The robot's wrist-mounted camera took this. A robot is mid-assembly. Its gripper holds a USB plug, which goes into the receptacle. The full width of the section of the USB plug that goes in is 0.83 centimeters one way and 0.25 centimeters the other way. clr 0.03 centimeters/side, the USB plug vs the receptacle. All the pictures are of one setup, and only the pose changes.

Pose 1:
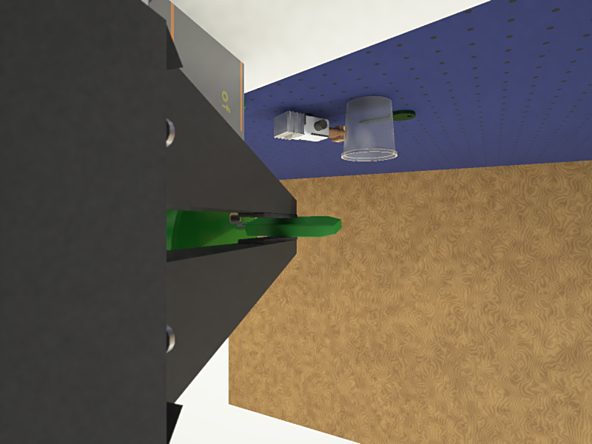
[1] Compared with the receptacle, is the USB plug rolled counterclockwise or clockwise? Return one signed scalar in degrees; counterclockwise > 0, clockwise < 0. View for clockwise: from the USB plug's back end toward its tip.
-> 16.1
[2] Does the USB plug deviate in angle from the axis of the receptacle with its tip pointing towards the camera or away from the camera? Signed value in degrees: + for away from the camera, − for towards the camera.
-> 4.5
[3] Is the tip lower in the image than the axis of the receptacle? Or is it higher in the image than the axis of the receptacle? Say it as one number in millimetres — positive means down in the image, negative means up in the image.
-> 3.6
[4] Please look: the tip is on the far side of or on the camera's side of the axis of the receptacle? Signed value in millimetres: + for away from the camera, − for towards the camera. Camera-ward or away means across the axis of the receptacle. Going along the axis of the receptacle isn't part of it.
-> 4.0
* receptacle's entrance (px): (235, 218)
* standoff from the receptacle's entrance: 0.4 mm

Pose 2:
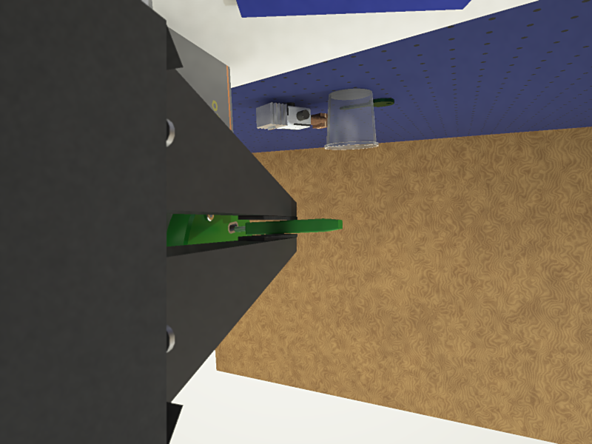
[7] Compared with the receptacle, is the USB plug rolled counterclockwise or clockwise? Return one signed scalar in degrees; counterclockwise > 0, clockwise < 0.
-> -6.5
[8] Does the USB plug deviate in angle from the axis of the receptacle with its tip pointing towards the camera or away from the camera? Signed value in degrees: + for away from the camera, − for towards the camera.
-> 1.7
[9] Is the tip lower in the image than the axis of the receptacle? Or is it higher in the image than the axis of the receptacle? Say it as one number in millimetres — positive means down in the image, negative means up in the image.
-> 0.9
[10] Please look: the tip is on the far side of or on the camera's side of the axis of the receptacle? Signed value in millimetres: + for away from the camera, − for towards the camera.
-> -6.5
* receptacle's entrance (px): (233, 227)
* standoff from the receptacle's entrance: 5.5 mm

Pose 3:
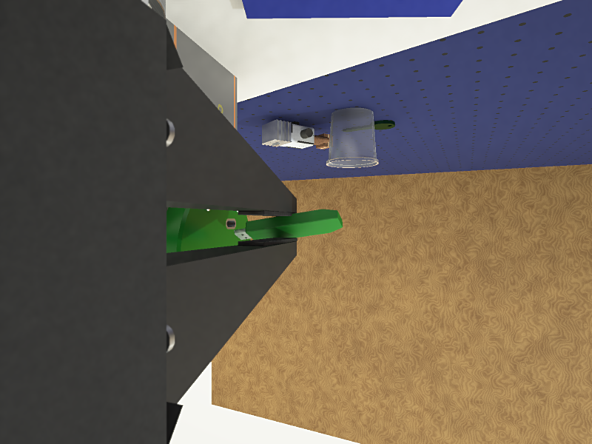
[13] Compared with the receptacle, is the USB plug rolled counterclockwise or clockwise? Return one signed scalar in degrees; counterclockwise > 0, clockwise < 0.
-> -24.5
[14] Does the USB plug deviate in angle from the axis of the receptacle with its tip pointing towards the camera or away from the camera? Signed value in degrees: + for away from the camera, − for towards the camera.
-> -0.2
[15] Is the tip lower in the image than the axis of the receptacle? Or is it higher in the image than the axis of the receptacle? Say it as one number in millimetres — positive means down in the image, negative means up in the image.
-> 5.3
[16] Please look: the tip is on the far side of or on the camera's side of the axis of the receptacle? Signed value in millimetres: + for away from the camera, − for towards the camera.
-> -10.0
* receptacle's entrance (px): (231, 223)
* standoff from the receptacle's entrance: 8.7 mm
